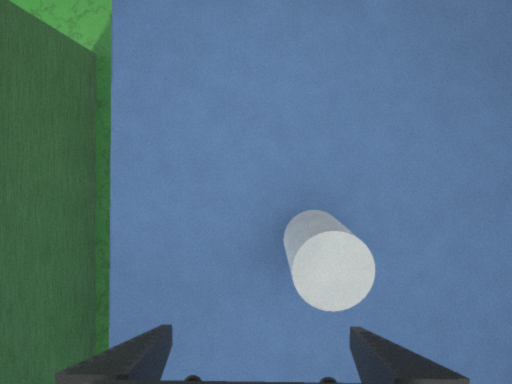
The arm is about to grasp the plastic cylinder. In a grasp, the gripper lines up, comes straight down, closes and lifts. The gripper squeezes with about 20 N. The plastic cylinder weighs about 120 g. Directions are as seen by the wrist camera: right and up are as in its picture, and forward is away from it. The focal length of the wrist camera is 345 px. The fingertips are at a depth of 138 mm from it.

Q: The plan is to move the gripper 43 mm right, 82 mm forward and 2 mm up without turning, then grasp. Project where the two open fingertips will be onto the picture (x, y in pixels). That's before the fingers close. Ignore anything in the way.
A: (270, 278) and (381, 279)

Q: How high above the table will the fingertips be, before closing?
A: 56 mm

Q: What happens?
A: It's held firmly, and lifts cleanly.

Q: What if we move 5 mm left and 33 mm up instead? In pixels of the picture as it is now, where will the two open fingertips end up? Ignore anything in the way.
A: (160, 251) and (337, 252)
